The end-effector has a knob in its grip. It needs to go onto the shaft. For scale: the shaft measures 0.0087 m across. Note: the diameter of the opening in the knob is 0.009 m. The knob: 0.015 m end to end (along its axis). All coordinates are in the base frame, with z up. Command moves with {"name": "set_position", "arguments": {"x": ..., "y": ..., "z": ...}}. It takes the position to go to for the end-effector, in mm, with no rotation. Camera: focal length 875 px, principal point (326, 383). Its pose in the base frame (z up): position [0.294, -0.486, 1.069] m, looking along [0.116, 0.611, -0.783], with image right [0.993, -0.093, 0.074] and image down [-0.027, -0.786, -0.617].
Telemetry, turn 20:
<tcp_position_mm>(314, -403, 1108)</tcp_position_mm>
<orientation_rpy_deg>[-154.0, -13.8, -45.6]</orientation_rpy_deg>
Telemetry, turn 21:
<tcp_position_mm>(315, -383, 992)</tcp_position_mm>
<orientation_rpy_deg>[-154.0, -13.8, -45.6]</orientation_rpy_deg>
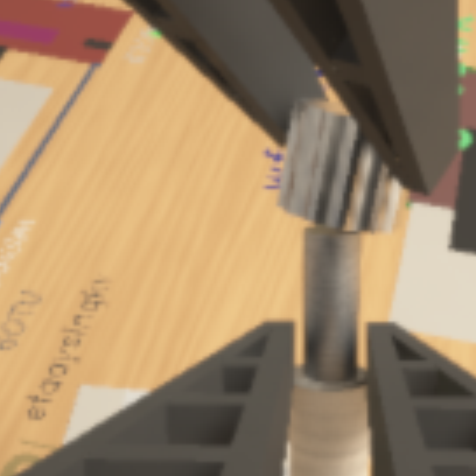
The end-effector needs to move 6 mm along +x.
{"name": "set_position", "arguments": {"x": 321, "y": -383, "z": 992}}

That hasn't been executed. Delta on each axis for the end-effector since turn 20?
(1, 20, -116)
